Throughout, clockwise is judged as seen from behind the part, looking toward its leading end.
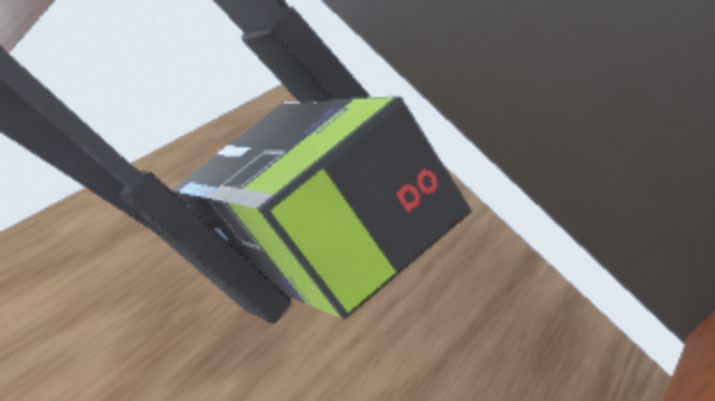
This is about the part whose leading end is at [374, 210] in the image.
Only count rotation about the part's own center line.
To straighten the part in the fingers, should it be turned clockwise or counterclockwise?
clockwise
